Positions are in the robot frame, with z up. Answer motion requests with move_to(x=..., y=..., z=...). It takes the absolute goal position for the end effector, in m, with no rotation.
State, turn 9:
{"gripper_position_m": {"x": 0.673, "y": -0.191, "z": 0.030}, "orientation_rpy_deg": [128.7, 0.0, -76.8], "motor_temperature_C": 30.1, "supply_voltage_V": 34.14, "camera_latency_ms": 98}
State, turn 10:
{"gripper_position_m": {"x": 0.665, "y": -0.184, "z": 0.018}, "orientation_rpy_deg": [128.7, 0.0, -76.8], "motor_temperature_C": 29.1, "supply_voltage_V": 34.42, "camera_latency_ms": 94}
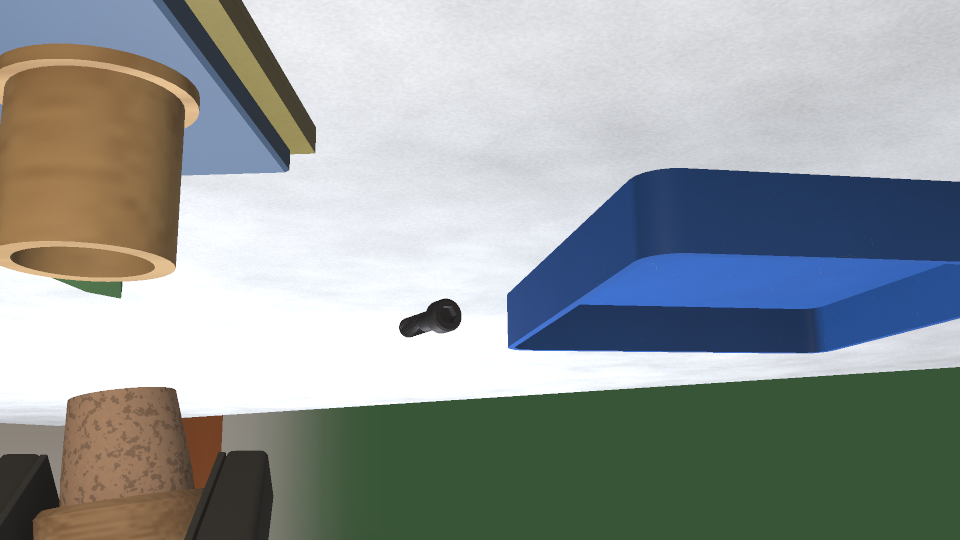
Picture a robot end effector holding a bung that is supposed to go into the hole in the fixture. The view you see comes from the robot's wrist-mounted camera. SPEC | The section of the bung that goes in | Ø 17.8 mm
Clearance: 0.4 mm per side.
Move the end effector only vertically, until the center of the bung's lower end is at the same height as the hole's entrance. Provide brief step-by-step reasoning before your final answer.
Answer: Now at {"x": 0.665, "y": -0.184, "z": 0.018}
Move by {"x": 0.000, "y": 0.000, "z": -0.017}
x: 0.665 + 0.000 = 0.665
y: -0.184 + 0.000 = -0.184
z: 0.018 - 0.017 = 0.001
Final answer: move_to(x=0.665, y=-0.184, z=0.001)
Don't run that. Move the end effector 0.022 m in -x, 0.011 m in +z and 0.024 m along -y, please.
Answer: move_to(x=0.643, y=-0.208, z=0.029)
